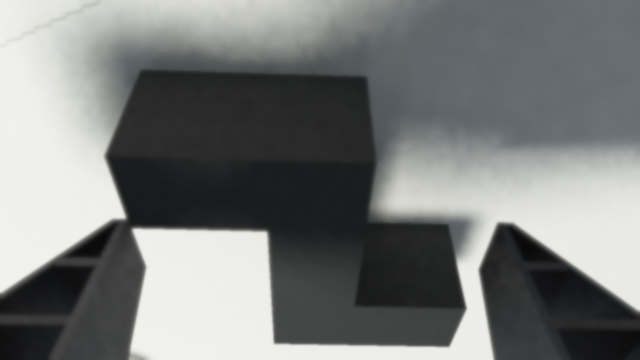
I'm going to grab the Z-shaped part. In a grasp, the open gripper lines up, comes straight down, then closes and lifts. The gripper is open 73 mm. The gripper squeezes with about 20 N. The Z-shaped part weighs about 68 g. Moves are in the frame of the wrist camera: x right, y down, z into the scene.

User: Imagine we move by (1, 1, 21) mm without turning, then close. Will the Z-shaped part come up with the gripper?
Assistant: Yes

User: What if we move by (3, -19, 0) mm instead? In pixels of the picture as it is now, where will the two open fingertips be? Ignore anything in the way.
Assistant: (151, 153) and (500, 157)

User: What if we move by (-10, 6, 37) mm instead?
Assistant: (148, 247) and (408, 250)
